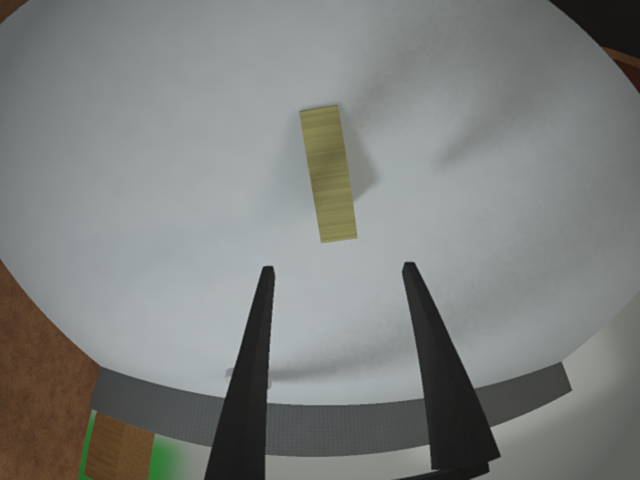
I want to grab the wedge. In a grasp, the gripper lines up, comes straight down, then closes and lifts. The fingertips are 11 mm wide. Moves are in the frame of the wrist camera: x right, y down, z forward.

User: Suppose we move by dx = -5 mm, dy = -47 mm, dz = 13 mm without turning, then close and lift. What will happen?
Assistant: It's held firmly, and lifts cleanly.

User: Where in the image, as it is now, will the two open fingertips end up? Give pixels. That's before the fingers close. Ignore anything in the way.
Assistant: [270, 191] and [387, 189]

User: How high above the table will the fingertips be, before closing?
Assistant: 22 mm
